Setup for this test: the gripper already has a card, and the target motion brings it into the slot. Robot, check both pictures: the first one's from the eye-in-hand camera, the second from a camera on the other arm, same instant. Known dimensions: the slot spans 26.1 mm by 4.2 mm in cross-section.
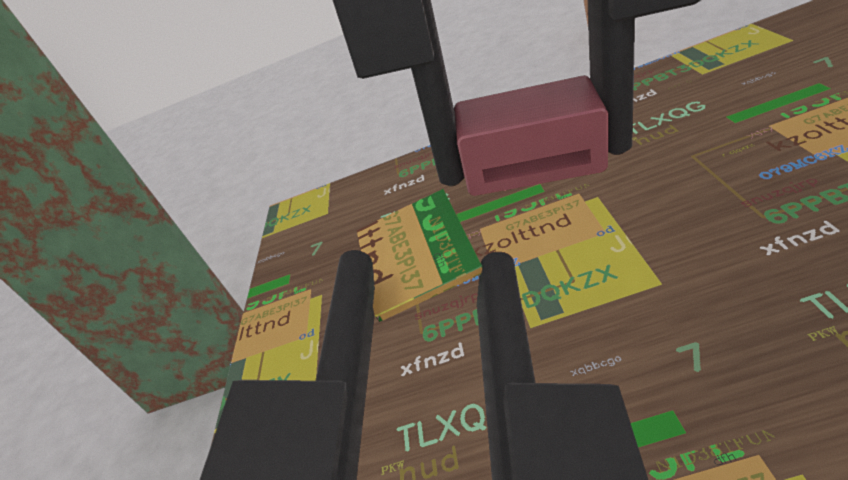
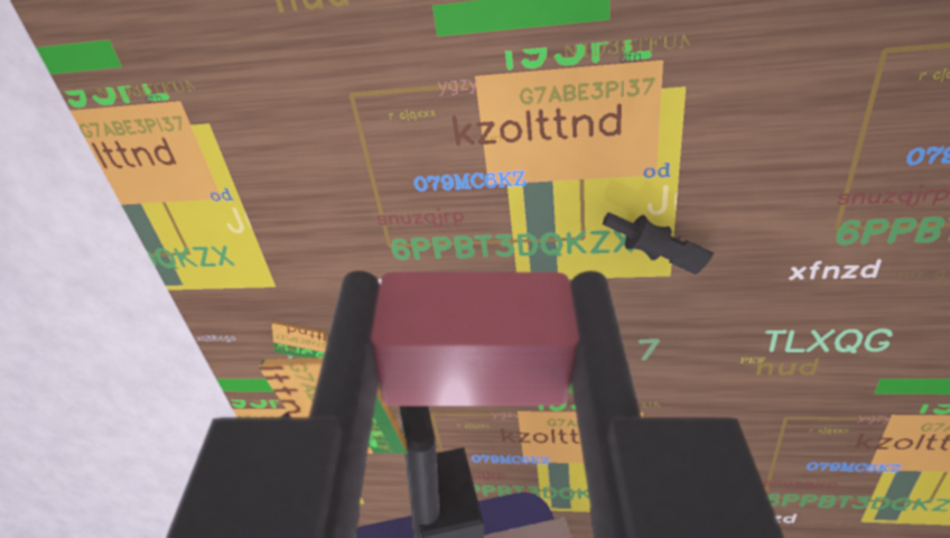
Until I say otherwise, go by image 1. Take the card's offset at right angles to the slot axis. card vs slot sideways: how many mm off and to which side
34.3 mm, left
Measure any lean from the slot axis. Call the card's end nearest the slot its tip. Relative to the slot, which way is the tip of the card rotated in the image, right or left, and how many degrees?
Left, 12.9 degrees
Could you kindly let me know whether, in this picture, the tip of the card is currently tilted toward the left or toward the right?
The tip is tilted toward the left.
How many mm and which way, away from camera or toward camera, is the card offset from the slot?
5.3 mm away from the camera.
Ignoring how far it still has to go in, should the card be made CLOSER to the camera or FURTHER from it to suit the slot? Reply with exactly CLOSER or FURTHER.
CLOSER
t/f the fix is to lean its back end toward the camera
false
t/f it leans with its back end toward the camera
true
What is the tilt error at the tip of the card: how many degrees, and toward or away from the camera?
5.0° away from the camera
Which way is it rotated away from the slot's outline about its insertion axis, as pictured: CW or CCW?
CCW
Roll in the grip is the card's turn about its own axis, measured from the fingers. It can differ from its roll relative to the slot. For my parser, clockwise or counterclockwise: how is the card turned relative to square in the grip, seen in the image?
counterclockwise
